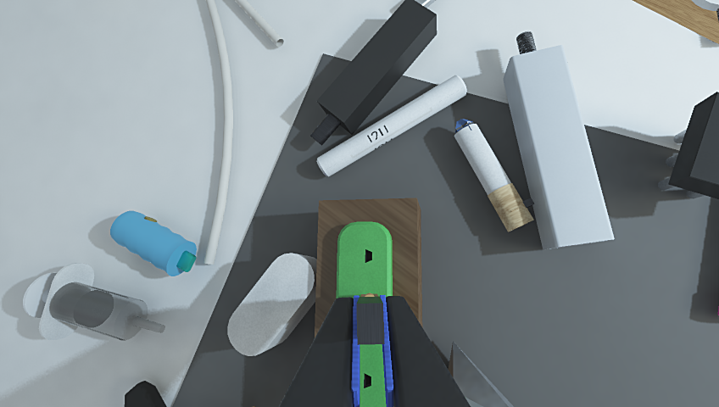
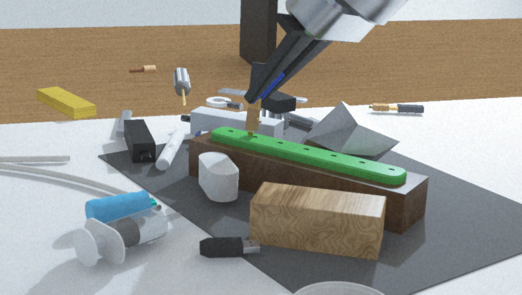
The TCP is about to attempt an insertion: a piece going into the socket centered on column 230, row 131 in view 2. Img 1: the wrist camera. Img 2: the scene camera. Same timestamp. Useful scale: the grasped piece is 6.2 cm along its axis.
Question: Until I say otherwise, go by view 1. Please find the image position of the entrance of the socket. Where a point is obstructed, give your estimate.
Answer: [368, 256]
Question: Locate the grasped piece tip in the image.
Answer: [369, 304]
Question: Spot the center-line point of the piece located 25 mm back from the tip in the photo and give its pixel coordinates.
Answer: [369, 310]
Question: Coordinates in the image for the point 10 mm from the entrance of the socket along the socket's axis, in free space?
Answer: [364, 255]
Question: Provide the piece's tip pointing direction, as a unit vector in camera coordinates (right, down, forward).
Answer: [0.02, 0.19, 0.98]
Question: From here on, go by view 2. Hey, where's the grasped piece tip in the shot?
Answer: [250, 135]
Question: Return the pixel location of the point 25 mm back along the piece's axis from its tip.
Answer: [254, 106]
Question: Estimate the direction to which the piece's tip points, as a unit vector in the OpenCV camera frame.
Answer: [-0.12, 0.98, 0.16]
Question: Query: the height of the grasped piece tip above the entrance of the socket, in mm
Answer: 0.4
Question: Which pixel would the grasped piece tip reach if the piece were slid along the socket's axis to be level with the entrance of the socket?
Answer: [250, 135]
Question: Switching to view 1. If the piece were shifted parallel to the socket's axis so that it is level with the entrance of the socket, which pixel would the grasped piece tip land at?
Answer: [369, 304]
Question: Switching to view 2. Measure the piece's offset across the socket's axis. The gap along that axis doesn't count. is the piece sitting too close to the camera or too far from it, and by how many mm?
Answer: too close to the camera, 10.7 mm
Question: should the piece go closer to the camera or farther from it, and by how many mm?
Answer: farther from the camera, 10.7 mm
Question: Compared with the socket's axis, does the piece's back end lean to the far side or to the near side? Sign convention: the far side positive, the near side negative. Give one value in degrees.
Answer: 9.4
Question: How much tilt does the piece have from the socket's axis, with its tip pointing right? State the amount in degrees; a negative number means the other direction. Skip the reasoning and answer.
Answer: -5.2
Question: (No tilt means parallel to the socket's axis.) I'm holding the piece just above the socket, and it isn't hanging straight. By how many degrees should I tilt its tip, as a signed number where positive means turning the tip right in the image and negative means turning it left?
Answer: 5.2°
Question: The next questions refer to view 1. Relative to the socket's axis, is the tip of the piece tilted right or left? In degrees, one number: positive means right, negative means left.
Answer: -10.7
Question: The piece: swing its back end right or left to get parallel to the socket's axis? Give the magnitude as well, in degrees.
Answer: 10.7° left
